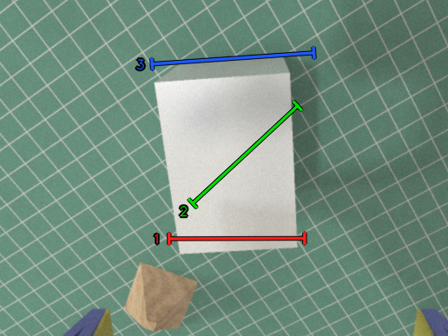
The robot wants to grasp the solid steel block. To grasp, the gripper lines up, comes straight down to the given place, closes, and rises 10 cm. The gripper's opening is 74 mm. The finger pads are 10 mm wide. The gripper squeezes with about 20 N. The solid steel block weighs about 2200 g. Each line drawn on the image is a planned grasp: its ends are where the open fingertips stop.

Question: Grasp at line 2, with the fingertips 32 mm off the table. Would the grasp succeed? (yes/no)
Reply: no
